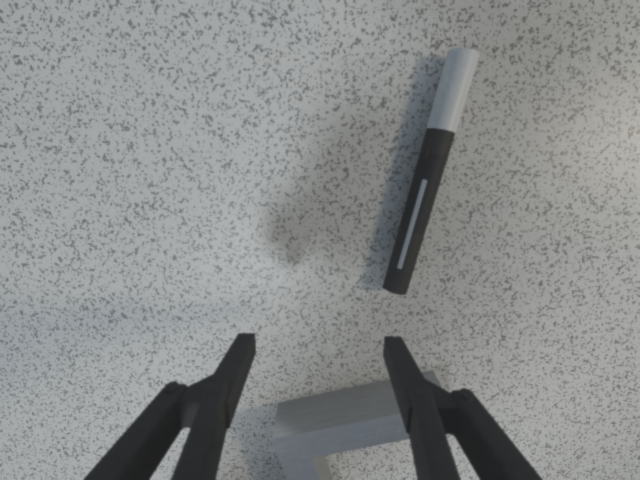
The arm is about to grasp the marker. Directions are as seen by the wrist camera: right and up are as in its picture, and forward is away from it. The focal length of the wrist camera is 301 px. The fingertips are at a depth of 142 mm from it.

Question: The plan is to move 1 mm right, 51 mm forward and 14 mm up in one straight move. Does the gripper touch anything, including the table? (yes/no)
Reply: no

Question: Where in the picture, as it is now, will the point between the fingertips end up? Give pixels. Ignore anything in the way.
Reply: (320, 295)
